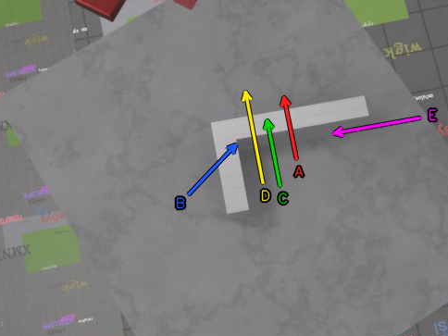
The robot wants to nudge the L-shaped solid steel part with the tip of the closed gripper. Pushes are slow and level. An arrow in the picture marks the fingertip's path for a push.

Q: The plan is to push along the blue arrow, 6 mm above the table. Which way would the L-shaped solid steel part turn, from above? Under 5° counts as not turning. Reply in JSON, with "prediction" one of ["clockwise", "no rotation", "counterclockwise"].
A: {"prediction": "clockwise"}
